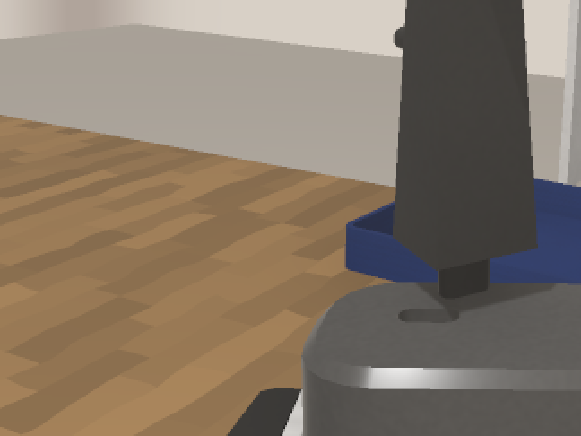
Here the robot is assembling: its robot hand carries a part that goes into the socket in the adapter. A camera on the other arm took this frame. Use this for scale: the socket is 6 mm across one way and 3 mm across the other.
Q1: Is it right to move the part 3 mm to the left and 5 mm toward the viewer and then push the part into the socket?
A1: No. Twist the part 32 deg clockwise, as seen from its tail end. Then make that move, and push it straight in.
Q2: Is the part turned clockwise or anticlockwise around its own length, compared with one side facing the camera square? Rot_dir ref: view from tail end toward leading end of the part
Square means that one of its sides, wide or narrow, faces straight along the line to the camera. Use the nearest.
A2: Anticlockwise
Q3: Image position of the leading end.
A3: x=464, y=290
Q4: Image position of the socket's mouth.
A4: x=429, y=315
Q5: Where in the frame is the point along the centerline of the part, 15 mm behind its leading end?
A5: x=463, y=146
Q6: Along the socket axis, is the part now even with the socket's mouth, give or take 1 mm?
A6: Yes
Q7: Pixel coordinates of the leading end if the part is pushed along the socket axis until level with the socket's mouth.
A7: x=464, y=292
